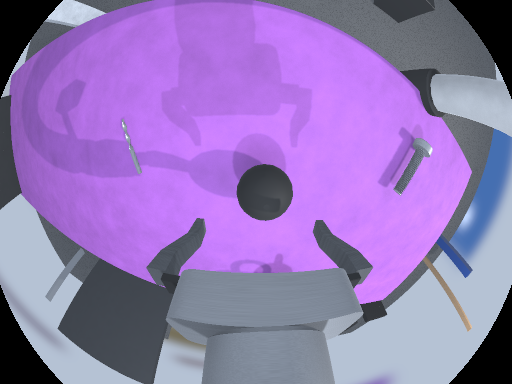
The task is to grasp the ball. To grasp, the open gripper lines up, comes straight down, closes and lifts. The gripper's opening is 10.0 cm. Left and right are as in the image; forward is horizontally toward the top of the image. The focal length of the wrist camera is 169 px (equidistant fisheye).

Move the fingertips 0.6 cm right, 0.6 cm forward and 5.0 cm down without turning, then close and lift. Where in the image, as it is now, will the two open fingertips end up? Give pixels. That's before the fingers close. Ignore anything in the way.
(220, 193) and (307, 195)

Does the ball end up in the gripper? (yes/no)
yes
